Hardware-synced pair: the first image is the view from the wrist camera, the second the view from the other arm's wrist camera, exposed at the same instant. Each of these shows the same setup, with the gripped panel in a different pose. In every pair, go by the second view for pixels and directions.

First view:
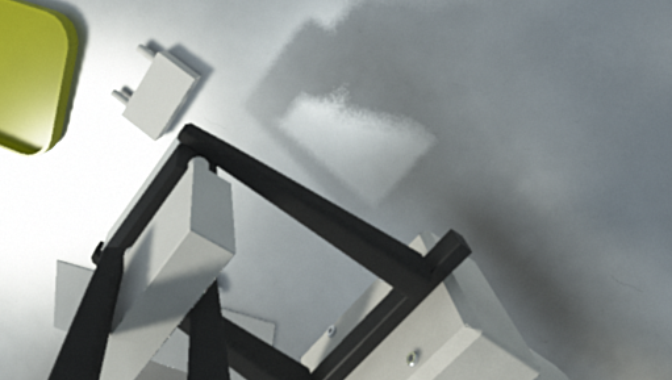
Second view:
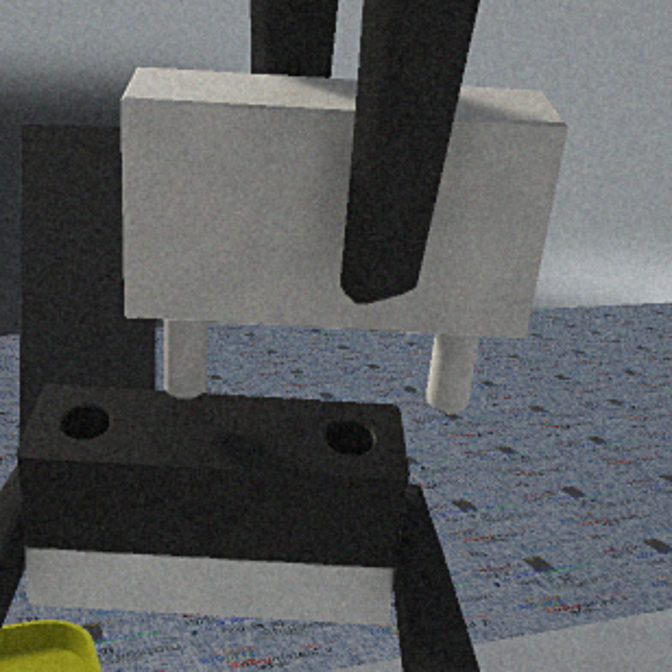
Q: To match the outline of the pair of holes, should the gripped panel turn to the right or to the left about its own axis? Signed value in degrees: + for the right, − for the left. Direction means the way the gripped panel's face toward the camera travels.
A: -1
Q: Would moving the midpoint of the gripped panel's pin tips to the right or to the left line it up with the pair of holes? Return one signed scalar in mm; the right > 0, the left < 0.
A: -14.0
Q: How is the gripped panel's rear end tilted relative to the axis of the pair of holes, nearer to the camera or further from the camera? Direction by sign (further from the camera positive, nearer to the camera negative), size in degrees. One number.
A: 0
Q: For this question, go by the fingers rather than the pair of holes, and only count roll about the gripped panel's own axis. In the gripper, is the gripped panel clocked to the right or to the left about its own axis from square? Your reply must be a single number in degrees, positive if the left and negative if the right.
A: 29
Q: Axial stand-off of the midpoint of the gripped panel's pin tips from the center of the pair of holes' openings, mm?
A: 4.4 mm

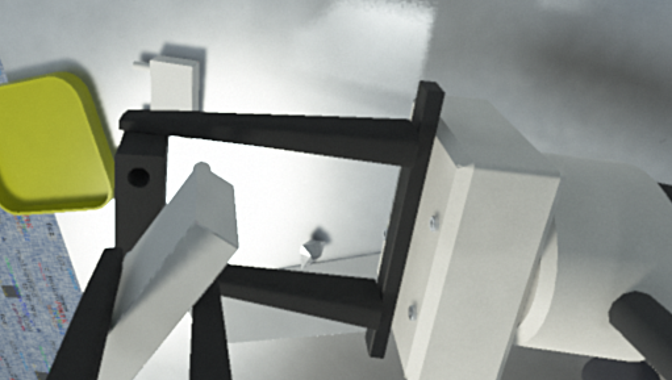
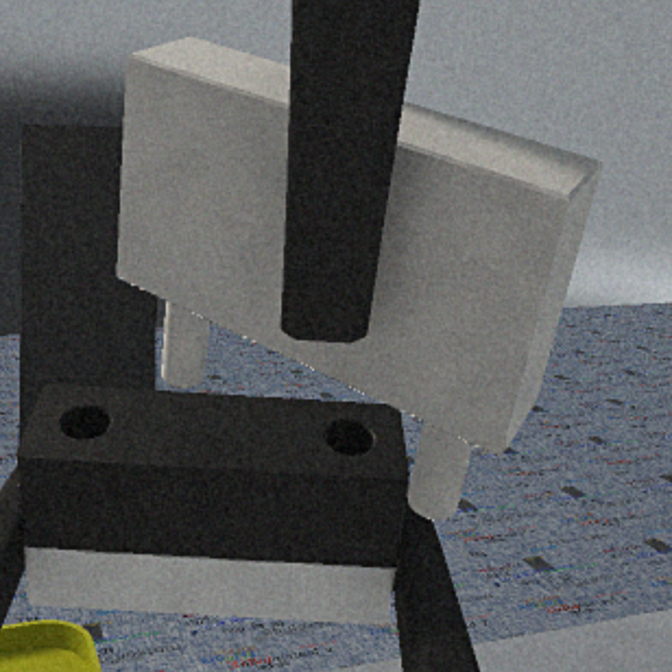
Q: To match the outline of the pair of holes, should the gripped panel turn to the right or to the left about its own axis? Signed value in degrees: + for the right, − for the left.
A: 31
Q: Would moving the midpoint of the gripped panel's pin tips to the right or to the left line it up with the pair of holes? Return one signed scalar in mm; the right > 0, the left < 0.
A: -11.1
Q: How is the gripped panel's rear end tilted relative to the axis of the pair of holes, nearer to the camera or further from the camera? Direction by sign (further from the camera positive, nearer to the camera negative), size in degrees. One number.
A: 0
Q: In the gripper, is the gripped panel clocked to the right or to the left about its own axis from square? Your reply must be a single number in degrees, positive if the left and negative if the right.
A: 31
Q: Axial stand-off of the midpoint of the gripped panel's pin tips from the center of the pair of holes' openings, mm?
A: 8.1 mm

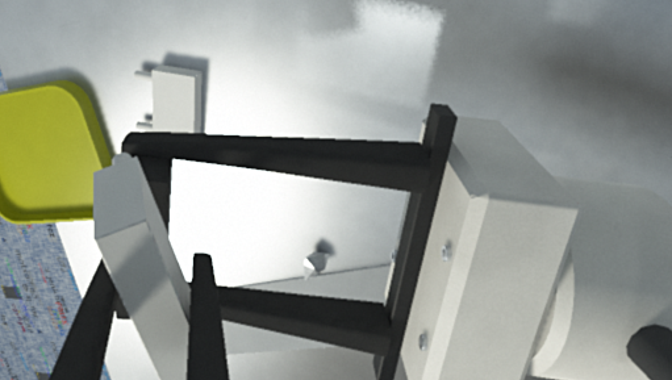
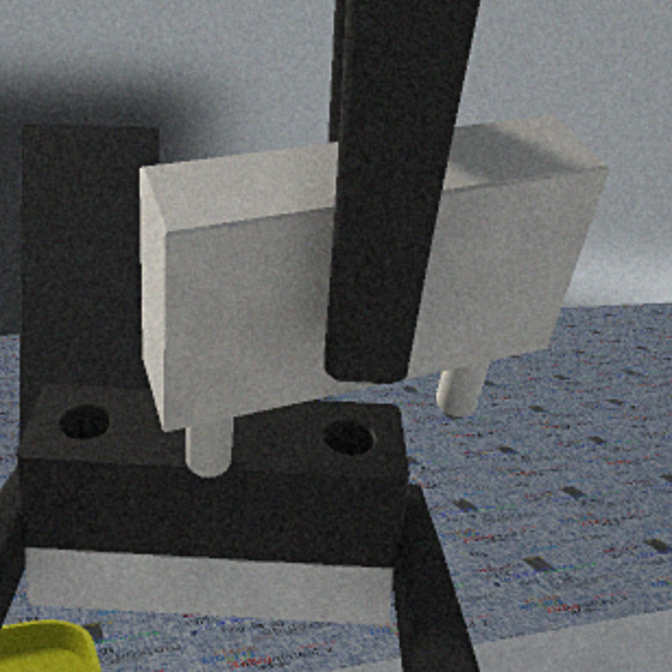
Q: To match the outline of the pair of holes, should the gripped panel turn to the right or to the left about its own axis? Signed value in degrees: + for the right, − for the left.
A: -21
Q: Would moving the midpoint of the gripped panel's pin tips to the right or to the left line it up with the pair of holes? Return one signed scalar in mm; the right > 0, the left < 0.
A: -17.3
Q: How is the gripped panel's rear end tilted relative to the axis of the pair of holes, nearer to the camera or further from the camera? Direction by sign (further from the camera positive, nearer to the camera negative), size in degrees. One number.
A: -11
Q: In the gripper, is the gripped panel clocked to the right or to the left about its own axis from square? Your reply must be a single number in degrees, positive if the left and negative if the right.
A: -21
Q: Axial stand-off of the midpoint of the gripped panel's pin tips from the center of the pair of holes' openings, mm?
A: 1.5 mm

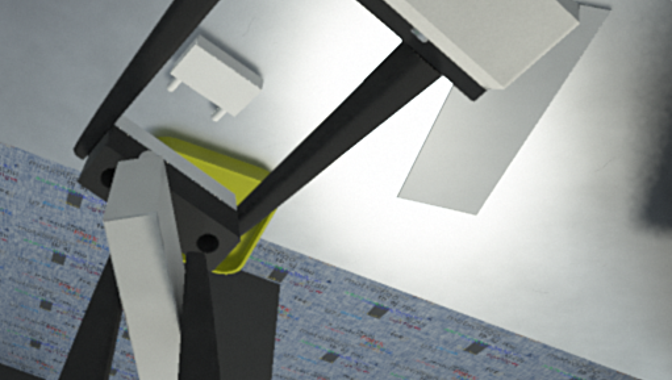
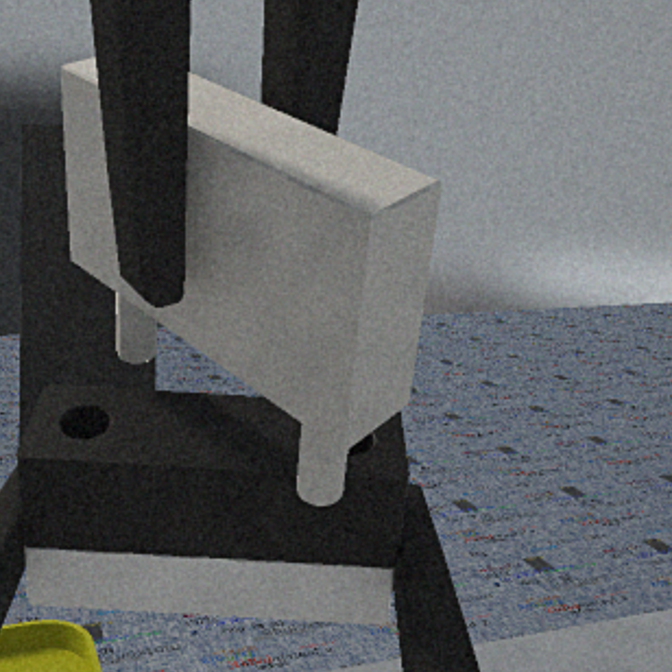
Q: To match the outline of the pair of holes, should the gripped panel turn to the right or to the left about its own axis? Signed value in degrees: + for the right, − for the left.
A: 43
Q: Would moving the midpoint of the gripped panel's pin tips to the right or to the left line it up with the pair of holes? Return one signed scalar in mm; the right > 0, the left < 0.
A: -0.3
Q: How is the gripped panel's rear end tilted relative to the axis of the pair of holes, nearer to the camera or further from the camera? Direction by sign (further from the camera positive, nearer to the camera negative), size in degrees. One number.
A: -2
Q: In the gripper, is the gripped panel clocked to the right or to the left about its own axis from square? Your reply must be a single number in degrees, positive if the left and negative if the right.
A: -12
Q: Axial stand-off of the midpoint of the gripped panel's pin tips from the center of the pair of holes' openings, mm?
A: 2.6 mm
